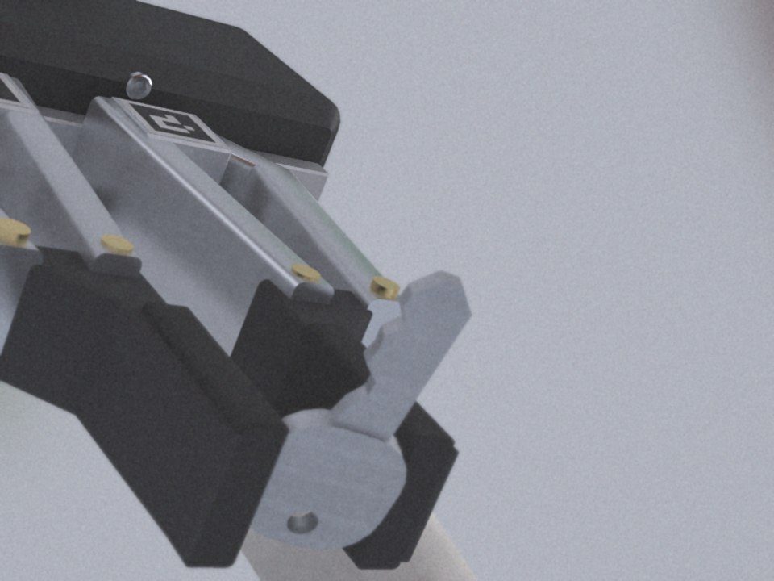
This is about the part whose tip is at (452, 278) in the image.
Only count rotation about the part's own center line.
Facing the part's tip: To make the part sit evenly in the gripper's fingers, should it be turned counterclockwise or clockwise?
Counterclockwise
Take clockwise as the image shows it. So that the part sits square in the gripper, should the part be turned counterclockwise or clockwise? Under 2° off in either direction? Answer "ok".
Counterclockwise
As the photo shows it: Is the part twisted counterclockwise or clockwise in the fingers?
Clockwise
